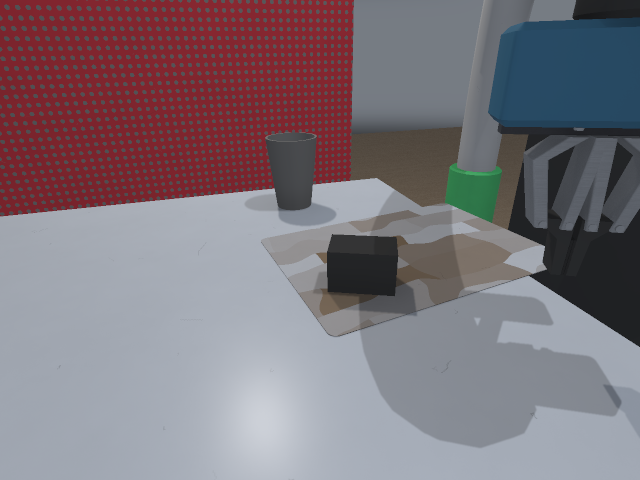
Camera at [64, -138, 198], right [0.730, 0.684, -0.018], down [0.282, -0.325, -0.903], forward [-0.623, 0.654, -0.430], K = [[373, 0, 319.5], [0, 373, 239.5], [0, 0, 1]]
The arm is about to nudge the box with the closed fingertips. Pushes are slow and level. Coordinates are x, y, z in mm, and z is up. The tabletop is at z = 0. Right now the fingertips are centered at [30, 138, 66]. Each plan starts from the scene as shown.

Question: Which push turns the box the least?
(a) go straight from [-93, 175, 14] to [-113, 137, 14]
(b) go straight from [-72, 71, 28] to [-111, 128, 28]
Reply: (a)

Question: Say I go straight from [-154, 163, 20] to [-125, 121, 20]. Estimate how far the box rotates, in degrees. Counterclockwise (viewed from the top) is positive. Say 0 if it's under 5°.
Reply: 0

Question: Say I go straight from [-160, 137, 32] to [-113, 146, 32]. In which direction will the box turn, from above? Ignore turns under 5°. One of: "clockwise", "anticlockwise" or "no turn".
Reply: clockwise
